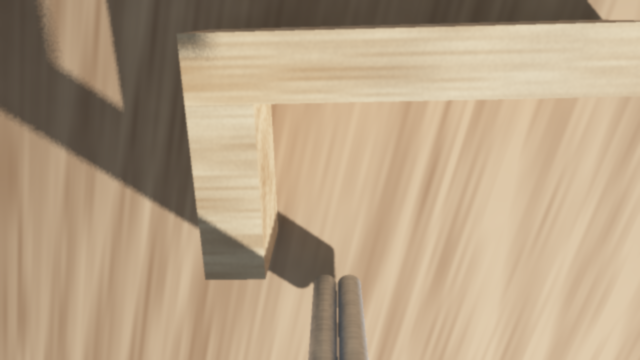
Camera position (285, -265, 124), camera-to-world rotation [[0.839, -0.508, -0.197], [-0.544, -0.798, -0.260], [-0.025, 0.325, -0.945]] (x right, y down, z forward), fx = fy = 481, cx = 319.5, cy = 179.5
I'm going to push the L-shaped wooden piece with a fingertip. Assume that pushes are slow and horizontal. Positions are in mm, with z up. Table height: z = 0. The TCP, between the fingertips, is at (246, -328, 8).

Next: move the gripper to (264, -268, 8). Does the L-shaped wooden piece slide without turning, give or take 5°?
No

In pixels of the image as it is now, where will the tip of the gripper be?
(265, 78)

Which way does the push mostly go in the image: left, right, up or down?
up
